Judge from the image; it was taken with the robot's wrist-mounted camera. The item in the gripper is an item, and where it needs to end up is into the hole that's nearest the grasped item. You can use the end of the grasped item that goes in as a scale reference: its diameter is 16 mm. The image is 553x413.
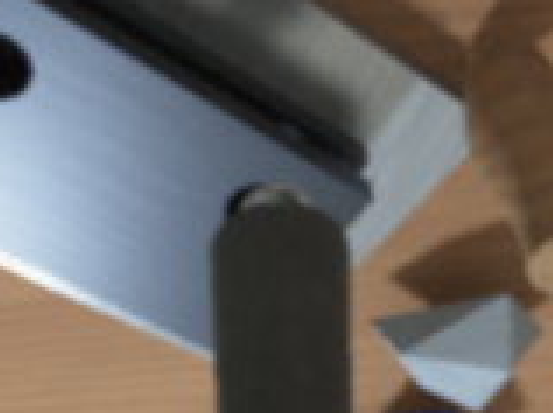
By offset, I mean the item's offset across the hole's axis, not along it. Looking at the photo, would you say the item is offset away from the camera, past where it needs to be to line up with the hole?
No

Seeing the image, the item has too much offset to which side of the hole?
The right

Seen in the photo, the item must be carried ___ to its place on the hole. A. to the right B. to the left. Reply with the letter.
B
